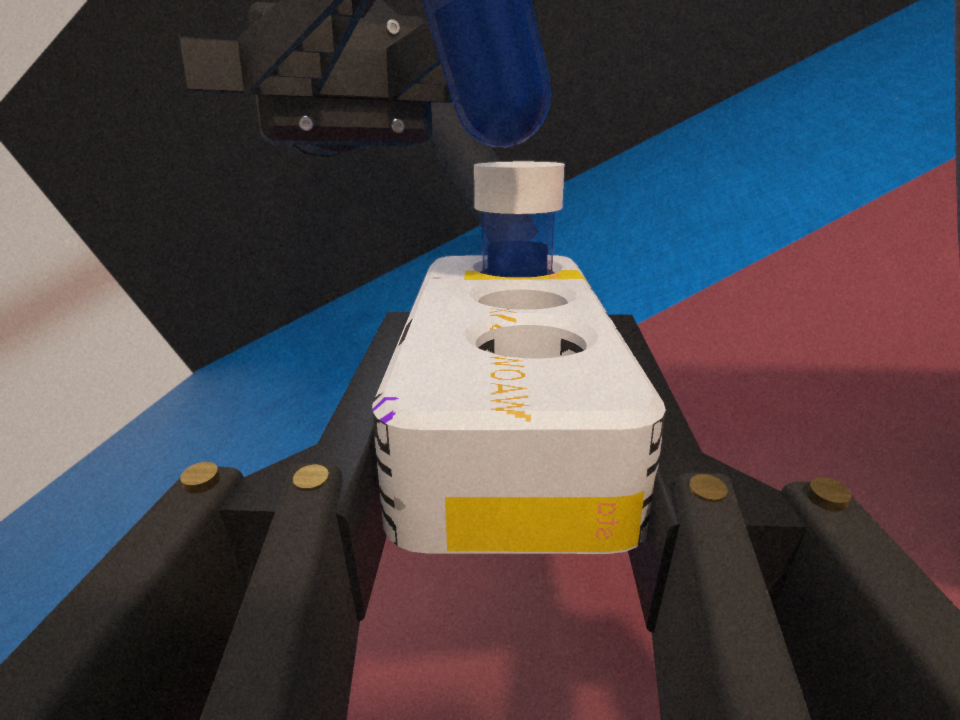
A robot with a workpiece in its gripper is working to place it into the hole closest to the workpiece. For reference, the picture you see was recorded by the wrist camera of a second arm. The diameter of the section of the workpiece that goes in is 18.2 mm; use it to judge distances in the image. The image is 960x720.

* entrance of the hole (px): (522, 293)
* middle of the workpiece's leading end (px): (515, 144)
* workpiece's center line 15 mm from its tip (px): (492, 60)
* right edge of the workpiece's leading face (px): (524, 141)
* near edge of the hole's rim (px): (523, 306)
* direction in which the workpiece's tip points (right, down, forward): [0.30, 0.86, 0.40]
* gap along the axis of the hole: 31 mm
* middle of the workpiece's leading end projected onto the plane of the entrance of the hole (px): (513, 297)
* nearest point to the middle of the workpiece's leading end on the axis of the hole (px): (525, 143)
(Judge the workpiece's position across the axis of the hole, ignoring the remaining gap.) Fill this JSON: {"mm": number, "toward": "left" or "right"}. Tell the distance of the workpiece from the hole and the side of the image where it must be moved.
{"mm": 2, "toward": "right"}
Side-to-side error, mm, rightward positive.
-2 mm
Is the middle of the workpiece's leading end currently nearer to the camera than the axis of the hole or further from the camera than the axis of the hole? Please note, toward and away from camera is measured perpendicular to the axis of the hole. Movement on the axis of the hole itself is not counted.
nearer
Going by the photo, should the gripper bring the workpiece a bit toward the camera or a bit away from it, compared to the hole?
A bit away from the camera, 3 mm.
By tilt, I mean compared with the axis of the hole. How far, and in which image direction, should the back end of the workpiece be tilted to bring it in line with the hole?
17° to the right
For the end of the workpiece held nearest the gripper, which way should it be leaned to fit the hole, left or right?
right
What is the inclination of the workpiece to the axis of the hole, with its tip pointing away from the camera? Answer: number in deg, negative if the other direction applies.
3
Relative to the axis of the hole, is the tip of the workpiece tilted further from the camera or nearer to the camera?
further
